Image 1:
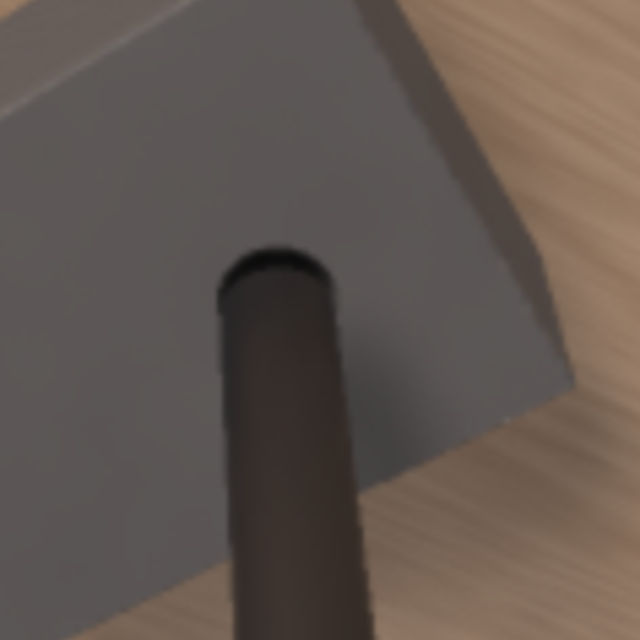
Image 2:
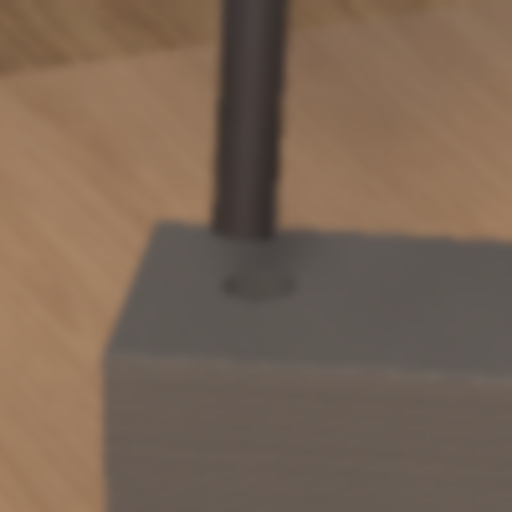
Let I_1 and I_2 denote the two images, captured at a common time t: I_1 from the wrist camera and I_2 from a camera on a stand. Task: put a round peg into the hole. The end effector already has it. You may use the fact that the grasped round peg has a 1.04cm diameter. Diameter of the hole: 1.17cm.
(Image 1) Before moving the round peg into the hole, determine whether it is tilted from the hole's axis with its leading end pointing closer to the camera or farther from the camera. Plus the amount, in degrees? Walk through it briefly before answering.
Leading end at (277, 317)
30 mm back along its center line: (297, 553)
If it were straight, that would be at (281, 511)
The difference has a component of 45.1 px farther from the camera
At about 10.66 px/mm, that's 45.1 / 10.66 = 4.2 mm
Its rear end leans asin(4.2 / 30) = 8° that way, so its leading end points closer to the camera
=> 8° closer

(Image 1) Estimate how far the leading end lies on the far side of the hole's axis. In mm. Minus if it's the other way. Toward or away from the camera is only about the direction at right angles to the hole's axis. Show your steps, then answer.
Image 1: leading end at (277, 317), hole at (277, 302)
Image 2: leading end at (243, 232), hole at (259, 285)
Let g be the gap along the axis, d the offset away from image 1's camera, and s the offset to the right in image 1
s ≈ -0.1 mm
In image 1 it looks 1.3 mm out along the axis: 0.48 g + 0.88 d = 1.3
In image 2 it looks 8.1 mm out along the axis: 0.91 g + 0.32 d + 0.25 s = 8.1
Solving: g = 10.4 mm, d = -4.2 mm
=> -4.2

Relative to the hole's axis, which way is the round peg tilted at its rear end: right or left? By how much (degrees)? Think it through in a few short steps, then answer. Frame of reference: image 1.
Leading end at (277, 317)
30 mm back along its center line: (297, 553)
If it were straight, that would be at (281, 511)
The difference has a component of 15.2 px right
At about 13.12 px/mm, that's 15.2 / 13.12 = 1.2 mm
Its rear end leans asin(1.2 / 30) = 2° that way, so its leading end points left
=> 2° right
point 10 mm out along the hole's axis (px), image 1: (279, 355)
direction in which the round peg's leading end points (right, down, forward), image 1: [-0.07, -0.72, 0.69]
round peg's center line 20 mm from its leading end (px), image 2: (250, 101)
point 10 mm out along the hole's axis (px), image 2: (259, 225)
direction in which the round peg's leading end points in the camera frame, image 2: [-0.06, 0.88, 0.48]
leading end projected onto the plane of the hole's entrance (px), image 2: (243, 294)
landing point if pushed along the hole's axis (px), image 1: (276, 263)
